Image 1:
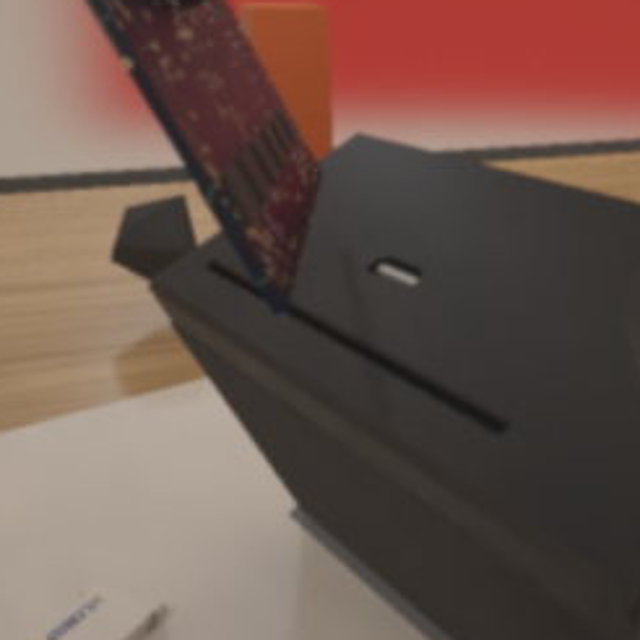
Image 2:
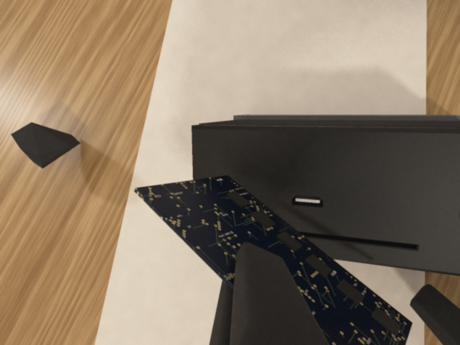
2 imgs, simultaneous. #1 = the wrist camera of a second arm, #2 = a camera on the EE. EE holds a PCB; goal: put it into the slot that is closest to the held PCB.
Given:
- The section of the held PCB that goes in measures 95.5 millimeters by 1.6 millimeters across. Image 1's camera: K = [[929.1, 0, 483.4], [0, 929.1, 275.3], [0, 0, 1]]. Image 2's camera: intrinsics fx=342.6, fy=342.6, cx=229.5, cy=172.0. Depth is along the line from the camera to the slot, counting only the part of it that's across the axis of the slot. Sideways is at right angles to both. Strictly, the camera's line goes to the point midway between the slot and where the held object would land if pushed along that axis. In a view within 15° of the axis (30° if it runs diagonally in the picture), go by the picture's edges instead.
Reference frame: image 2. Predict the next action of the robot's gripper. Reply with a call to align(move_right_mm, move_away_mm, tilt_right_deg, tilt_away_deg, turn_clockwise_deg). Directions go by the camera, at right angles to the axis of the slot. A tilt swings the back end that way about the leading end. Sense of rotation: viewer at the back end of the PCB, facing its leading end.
align(-0.5, 5.8, 17, 0, -29)
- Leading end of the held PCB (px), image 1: [306, 224]
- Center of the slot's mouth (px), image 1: [325, 327]
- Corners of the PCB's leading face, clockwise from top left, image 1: [316, 179], [322, 175], [289, 305], [277, 311]
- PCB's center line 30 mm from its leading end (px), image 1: [211, 57]
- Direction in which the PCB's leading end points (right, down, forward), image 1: [0.44, 0.85, 0.30]
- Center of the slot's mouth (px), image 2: [305, 235]
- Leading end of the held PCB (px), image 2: [305, 239]
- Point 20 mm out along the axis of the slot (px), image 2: [300, 251]
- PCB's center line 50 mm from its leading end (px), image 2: [241, 277]
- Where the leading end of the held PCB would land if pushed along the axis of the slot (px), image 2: [310, 224]
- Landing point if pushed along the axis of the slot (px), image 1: [354, 312]
